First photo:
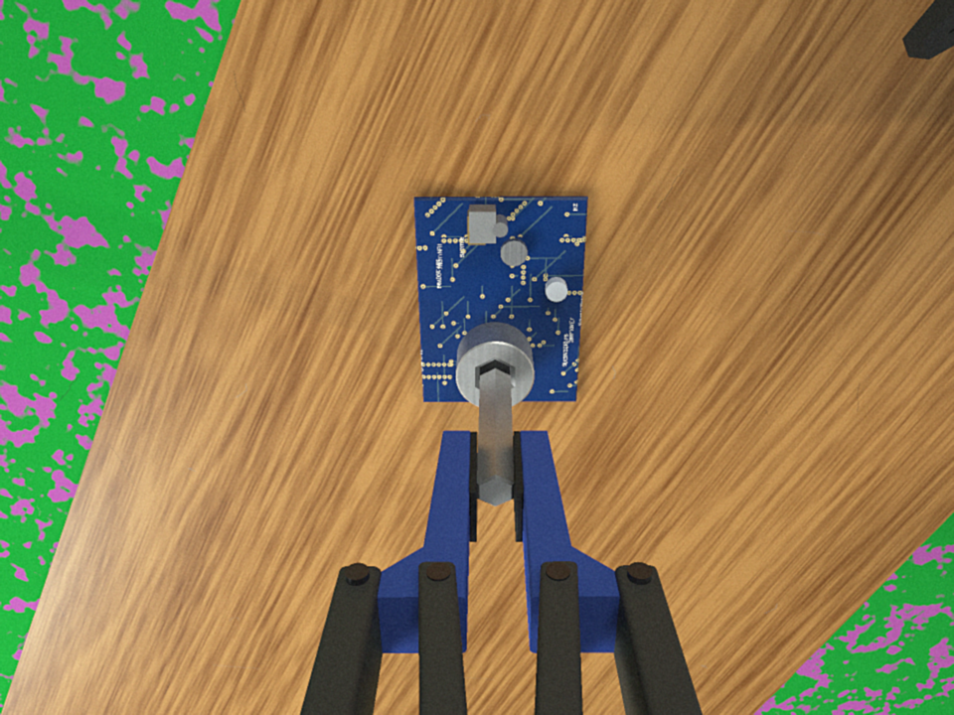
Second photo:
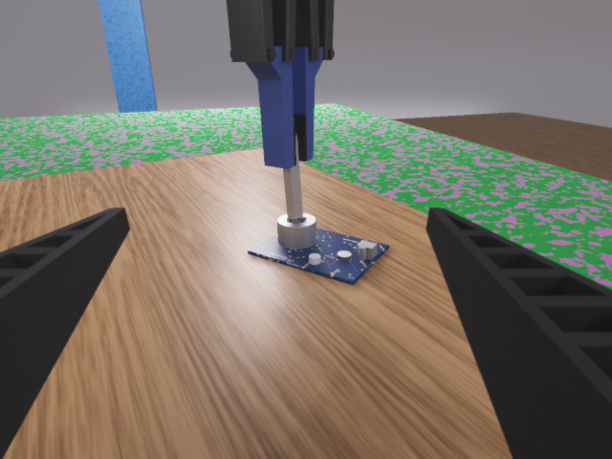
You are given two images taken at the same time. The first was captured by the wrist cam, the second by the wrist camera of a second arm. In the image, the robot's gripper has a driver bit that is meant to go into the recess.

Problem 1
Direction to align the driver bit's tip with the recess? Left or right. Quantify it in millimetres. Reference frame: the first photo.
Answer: 0.0 mm
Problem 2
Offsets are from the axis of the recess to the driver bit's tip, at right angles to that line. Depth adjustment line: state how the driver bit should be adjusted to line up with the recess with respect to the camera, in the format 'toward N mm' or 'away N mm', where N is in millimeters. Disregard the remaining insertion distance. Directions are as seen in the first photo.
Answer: toward 0.7 mm
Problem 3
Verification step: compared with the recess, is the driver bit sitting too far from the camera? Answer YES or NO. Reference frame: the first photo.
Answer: YES
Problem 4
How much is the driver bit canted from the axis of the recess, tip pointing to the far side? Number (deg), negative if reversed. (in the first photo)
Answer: -5
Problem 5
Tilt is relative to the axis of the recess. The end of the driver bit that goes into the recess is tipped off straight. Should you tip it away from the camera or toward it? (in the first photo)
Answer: away
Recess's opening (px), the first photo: x=495, y=377
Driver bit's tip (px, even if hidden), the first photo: x=495, y=382
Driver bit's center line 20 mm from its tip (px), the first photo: x=495, y=425
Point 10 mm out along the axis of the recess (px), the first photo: x=495, y=395
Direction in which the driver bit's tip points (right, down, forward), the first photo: [0.01, -0.54, 0.84]
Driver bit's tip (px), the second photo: x=295, y=217
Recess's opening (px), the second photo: x=296, y=219
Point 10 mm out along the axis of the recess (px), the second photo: x=296, y=202
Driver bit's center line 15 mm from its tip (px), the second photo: x=293, y=191
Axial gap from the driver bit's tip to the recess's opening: 1.4 mm
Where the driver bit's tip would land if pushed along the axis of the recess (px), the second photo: x=295, y=219
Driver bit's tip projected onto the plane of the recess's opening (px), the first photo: x=495, y=379
